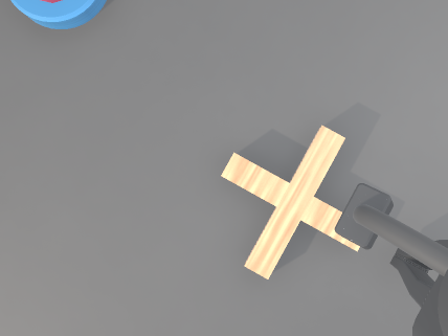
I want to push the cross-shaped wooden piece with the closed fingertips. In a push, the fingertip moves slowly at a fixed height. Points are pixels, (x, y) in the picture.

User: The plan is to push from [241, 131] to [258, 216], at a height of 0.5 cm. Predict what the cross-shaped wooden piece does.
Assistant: It slides, and turns counterclockwise by about 40° (seen from above).
